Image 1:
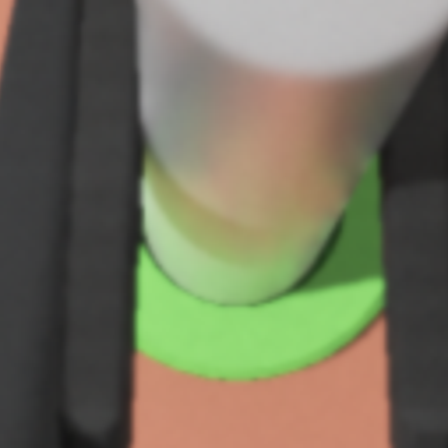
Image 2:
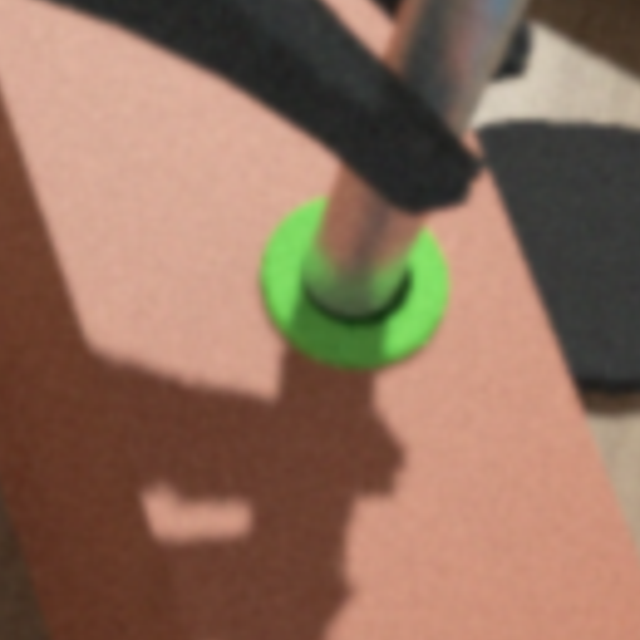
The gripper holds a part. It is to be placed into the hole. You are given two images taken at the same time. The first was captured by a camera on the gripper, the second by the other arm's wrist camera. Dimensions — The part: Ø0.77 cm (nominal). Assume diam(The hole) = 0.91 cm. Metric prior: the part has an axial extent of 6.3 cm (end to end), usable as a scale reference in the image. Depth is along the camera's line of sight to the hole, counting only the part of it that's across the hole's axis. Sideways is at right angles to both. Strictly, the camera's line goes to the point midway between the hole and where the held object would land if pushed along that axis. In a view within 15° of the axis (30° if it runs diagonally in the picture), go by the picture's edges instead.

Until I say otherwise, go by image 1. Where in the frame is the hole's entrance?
(239, 200)
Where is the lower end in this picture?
(235, 213)
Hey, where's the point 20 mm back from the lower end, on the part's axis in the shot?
(250, 153)
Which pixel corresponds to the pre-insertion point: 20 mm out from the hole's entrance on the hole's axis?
(254, 136)
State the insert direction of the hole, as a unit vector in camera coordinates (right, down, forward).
[-0.03, 0.17, 0.99]
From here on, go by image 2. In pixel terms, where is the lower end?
(350, 270)
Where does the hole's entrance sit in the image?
(356, 276)
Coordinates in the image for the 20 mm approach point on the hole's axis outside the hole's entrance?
(408, 157)
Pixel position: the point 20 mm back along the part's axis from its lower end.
(401, 151)
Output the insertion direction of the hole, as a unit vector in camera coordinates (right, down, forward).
[-0.04, 0.36, 0.93]
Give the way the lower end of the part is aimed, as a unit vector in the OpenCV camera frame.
[-0.04, 0.36, 0.93]
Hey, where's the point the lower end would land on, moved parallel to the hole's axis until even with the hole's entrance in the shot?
(350, 271)
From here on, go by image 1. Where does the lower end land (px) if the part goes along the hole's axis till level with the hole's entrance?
(235, 214)
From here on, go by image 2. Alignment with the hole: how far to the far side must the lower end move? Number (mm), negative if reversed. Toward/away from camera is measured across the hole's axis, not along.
0
